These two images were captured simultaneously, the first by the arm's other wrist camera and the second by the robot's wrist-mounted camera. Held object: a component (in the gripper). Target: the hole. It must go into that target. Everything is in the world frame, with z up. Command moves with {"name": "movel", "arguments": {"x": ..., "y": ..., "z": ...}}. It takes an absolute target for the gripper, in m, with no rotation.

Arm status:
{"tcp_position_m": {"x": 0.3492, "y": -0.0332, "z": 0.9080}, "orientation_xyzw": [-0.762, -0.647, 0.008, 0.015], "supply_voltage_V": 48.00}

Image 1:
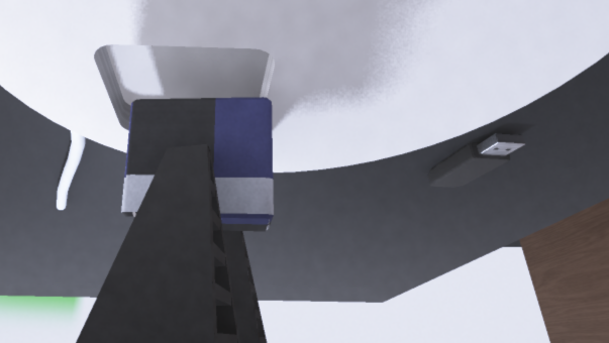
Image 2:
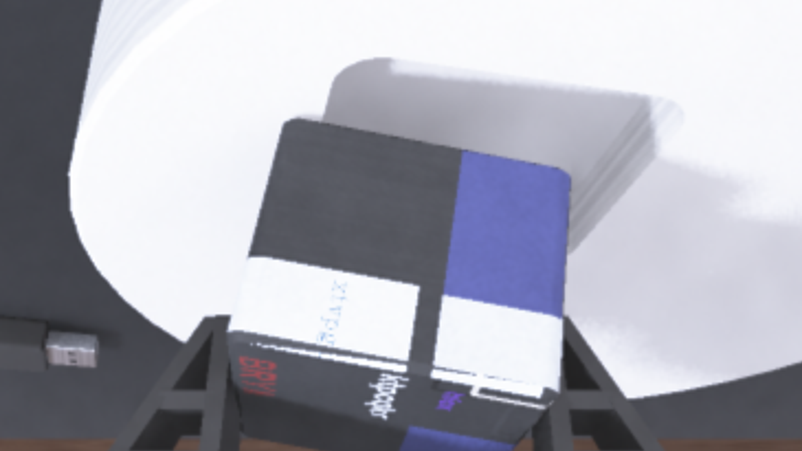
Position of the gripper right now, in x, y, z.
{"x": 0.3492, "y": -0.0332, "z": 0.9080}

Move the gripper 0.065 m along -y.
{"name": "movel", "arguments": {"x": 0.3492, "y": -0.0982, "z": 0.9080}}

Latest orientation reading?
[-0.762, -0.647, 0.008, 0.015]

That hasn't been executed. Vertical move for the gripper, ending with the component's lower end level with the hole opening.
{"name": "movel", "arguments": {"x": 0.3492, "y": -0.0332, "z": 0.9050}}
